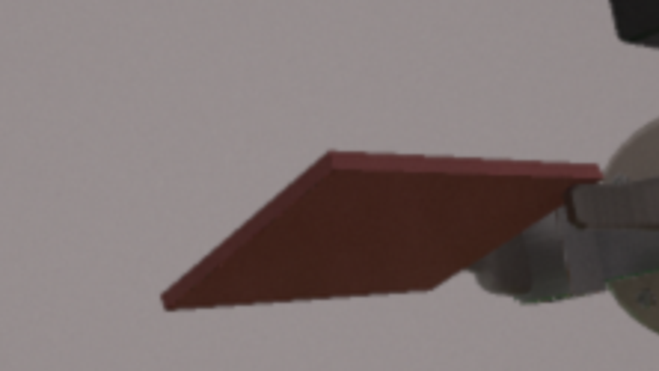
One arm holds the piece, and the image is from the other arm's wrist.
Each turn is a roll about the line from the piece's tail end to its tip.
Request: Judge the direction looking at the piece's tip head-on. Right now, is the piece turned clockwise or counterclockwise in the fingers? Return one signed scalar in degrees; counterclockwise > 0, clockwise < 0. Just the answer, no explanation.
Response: 16
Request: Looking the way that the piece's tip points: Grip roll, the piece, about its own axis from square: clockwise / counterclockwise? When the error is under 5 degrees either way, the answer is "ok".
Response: clockwise
